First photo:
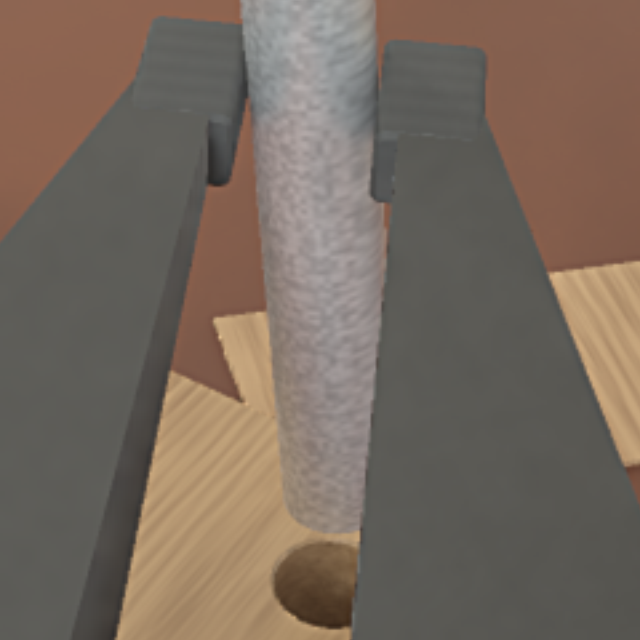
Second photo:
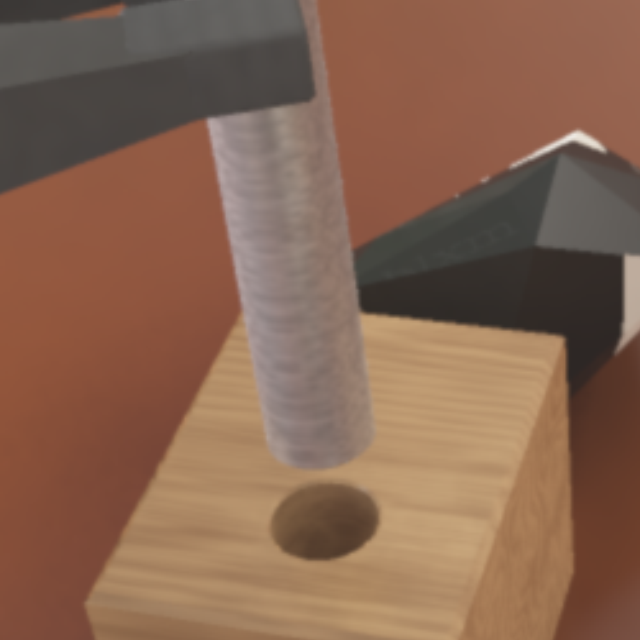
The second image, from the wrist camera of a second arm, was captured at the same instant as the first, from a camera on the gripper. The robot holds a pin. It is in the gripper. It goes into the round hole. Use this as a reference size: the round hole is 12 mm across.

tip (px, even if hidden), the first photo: (339, 496)
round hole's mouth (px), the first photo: (331, 581)
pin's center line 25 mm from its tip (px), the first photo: (327, 304)
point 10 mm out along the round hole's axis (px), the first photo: (337, 513)
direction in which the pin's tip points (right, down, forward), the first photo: [0.04, 0.82, 0.56]
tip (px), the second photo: (322, 440)
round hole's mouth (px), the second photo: (324, 518)
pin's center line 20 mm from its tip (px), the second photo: (295, 275)
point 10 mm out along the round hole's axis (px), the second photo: (312, 451)
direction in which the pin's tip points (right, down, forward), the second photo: [0.10, 0.78, 0.61]
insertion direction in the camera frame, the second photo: [0.09, 0.71, 0.70]
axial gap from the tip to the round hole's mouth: 11.2 mm
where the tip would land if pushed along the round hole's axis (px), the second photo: (334, 516)
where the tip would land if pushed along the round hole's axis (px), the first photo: (332, 573)
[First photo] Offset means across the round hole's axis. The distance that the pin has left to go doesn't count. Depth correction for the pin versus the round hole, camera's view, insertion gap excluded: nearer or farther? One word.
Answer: nearer
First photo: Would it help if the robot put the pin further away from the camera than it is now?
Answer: No
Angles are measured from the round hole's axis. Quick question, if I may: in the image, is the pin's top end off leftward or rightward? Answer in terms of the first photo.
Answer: It is off 6° leftward.
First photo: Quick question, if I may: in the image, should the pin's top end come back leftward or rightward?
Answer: It should come back 6° rightward.
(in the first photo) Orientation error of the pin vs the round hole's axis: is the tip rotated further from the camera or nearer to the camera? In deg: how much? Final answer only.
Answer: 0°
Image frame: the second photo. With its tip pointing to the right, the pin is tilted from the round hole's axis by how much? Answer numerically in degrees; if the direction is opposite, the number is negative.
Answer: 0
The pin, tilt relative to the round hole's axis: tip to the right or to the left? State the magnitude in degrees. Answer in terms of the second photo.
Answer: 0°
